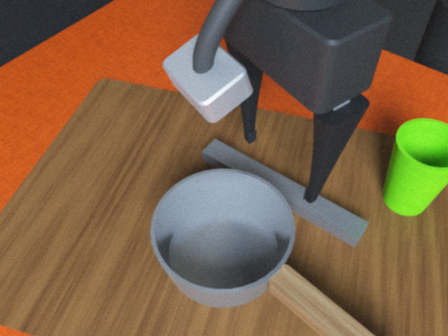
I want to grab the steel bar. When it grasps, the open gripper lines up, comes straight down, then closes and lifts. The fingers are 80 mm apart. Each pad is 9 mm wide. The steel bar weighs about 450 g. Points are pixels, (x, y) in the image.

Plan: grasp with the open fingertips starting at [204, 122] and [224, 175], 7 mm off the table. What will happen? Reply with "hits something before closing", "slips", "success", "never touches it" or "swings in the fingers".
slips
